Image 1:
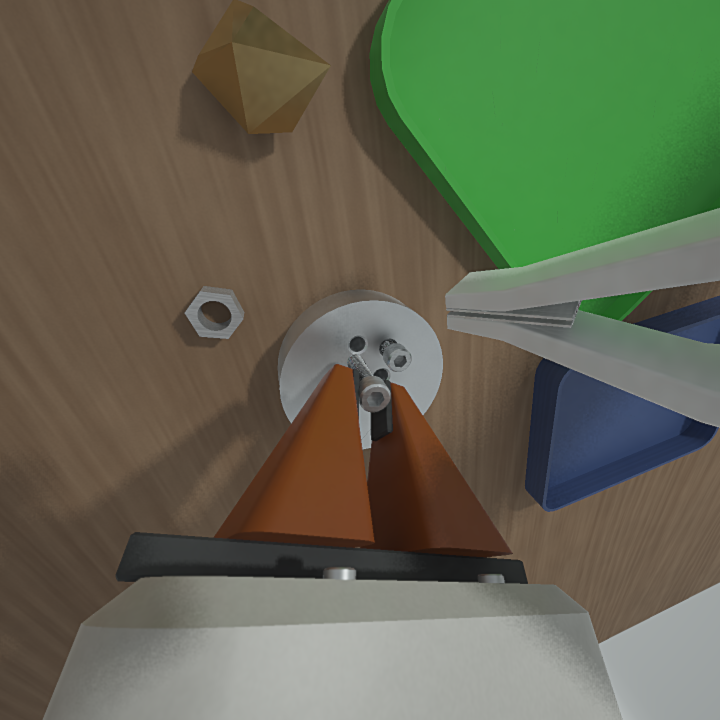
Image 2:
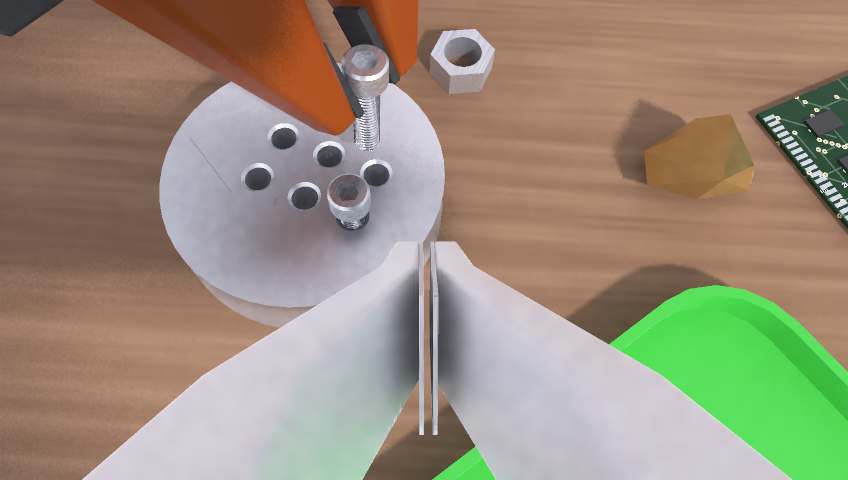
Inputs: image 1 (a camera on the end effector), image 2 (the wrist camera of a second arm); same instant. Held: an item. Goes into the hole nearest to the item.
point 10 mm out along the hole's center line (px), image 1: (365, 356)
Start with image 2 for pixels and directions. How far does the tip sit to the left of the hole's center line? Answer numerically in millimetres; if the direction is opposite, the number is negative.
1.4
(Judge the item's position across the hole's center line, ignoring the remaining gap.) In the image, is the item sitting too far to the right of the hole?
No
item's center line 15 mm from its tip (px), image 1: (365, 380)
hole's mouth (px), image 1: (357, 345)
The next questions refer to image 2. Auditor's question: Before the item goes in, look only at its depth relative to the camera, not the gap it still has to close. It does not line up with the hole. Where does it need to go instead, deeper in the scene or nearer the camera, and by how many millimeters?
Nearer the camera, 3.9 mm
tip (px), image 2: (367, 141)
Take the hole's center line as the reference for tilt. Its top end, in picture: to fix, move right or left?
left
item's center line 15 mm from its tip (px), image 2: (366, 100)
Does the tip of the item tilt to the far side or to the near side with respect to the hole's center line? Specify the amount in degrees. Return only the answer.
1° to the near side
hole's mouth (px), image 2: (376, 173)
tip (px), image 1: (354, 361)
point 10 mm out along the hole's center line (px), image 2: (374, 150)
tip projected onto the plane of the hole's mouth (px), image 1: (349, 352)
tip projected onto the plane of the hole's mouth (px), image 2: (369, 159)
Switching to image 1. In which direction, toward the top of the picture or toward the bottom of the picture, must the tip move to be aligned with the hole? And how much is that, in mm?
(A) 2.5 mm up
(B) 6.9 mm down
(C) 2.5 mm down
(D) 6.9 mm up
A
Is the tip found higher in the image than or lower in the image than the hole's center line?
lower
